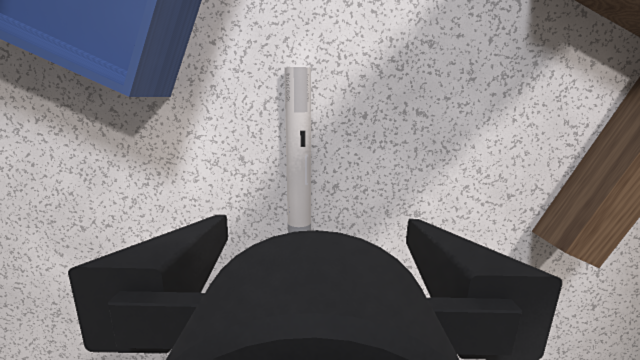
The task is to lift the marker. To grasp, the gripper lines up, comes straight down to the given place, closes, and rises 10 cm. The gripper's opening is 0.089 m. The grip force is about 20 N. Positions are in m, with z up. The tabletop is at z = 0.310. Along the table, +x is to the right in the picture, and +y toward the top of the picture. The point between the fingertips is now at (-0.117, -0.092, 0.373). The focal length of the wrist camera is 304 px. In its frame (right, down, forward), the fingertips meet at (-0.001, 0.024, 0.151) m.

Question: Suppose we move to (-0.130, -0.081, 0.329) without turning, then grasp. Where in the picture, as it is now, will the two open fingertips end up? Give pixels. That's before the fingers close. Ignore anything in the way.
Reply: (225, 181) and (367, 184)

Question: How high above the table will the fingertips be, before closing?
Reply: 0.019 m

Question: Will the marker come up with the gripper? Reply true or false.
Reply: false
